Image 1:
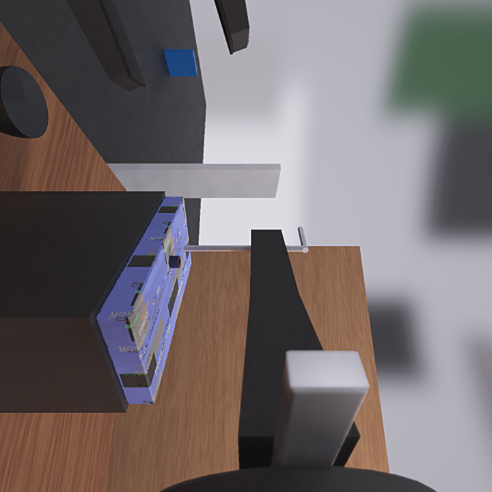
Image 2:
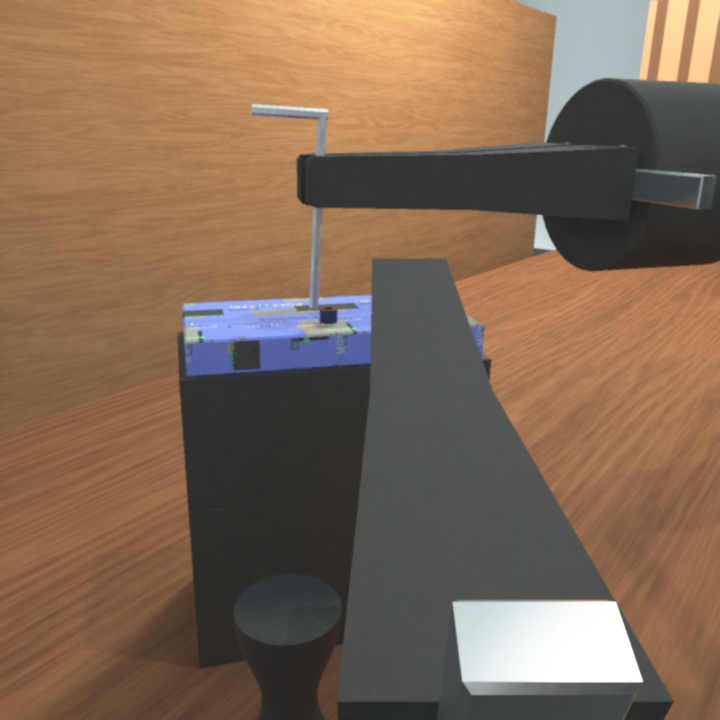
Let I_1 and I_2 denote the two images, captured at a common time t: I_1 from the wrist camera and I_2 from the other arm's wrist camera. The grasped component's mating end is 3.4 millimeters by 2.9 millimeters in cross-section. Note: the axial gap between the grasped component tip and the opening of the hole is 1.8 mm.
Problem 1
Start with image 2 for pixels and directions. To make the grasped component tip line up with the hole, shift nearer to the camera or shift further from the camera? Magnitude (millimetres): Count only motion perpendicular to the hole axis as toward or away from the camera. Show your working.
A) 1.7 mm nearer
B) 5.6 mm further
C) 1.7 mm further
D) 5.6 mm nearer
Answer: Image 2: leading end at (313, 307), hole at (328, 308)
Image 1: leading end at (184, 248), hole at (179, 261)
Let g be the gap along the axis, d the offset away from image 2's camera, and s the offset to the right in image 2
s ≈ -5.4 mm
In image 2 it looks 0.3 mm out along the axis: 0.97 g + 0.25 d = 0.3
In image 1 it looks -7.3 mm across the axis (down is positive): 0.92 d + 0.4 s = -7.3
Solving: g = 1.7 mm, d = -5.6 mm
Final answer: B
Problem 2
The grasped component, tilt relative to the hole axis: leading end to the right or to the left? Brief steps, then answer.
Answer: Leading end at (313, 307)
50 mm back along its center line: (320, 163)
If it were straight, that would be at (313, 163)
The difference has a component of 7.1 px to the right
At about 2.97 px/mm, that's 7.1 / 2.97 = 2.4 mm
Its back end leans asin(2.4 / 50) = 3° that way, so its leading end points to the left
Final answer: left
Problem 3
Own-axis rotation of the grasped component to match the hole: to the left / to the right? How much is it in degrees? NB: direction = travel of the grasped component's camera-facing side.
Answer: Unclear from this view: somewhere between 25° left and 16° right. A closer look or another angle would help.
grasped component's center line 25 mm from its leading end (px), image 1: (229, 248)
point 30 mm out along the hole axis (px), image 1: (235, 261)
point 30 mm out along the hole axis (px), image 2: (328, 226)
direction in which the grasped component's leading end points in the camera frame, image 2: [-0.07, 0.94, 0.33]
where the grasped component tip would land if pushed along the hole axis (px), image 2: (313, 312)
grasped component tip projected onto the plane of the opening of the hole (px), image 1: (180, 248)
